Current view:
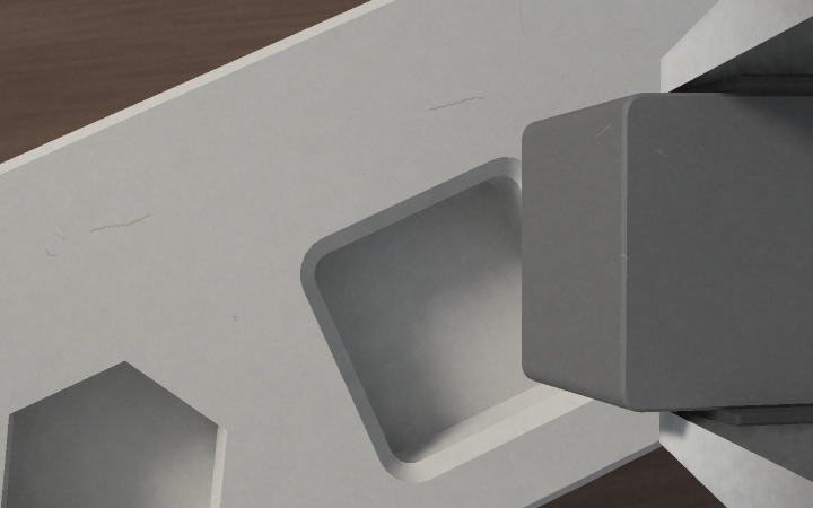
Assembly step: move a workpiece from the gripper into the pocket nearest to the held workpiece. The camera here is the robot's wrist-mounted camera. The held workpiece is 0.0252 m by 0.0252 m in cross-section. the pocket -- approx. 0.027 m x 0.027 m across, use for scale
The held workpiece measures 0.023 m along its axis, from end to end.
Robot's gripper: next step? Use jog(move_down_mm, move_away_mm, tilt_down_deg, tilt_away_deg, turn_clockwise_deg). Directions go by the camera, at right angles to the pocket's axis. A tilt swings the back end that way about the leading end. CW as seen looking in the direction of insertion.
jog(8.6, -10.6, -1, 0, -24)
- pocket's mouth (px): x=460, y=320
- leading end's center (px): x=643, y=250
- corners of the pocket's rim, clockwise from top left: x=310, y=263, x=517, y=166, x=605, y=375, x=404, y=473
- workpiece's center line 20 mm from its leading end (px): x=751, y=251
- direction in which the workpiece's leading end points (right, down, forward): [-0.15, -0.07, 0.99]
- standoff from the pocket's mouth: 0.024 m
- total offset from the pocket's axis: 0.014 m
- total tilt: 1°
